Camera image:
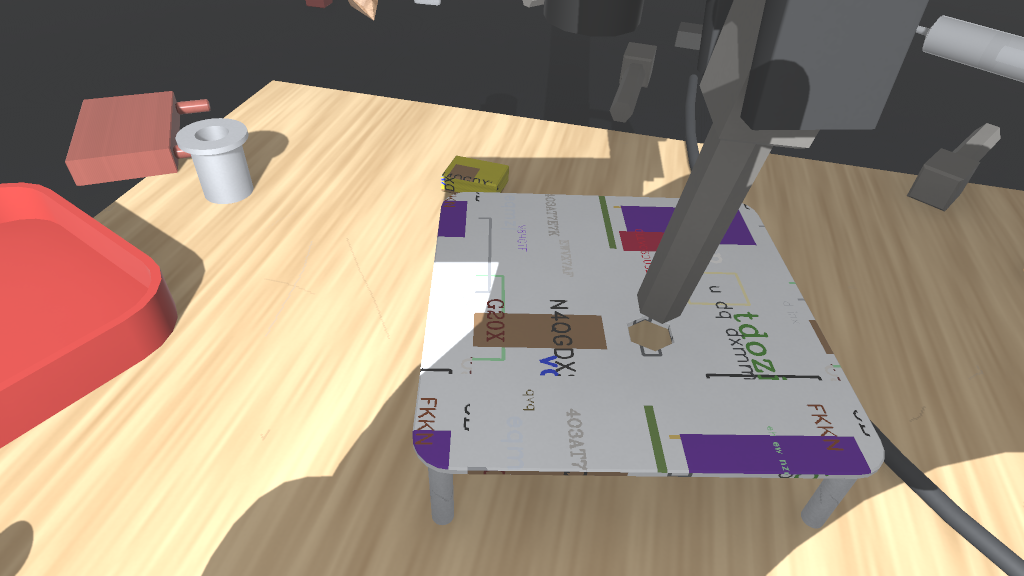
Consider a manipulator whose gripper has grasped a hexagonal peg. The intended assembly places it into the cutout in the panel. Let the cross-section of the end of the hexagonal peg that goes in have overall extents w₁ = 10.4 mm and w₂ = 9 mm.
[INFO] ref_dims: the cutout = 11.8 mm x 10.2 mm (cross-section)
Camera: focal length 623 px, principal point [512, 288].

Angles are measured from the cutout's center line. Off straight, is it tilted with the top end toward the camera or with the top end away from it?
Top toward
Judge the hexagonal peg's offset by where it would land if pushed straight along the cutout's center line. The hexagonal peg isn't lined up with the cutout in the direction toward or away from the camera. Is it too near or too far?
Too near
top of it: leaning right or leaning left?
right
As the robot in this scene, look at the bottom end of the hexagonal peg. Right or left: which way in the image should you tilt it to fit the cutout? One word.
right
